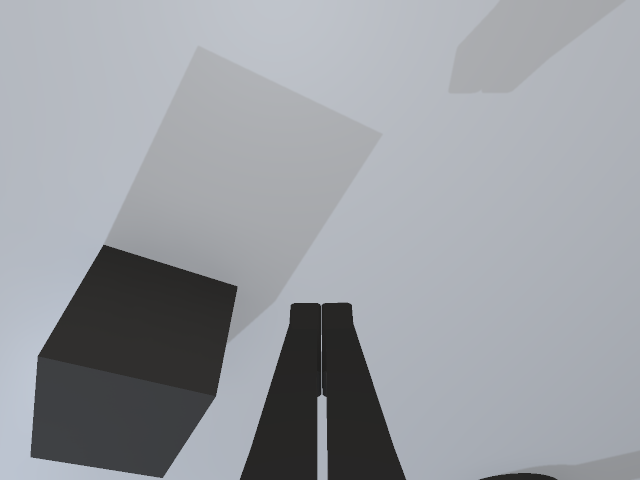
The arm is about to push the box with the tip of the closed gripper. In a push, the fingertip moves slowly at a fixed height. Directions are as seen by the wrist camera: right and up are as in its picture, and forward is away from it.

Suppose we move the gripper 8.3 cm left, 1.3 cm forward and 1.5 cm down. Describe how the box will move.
It slides, and turns counterclockwise by about 25° (seen from above).
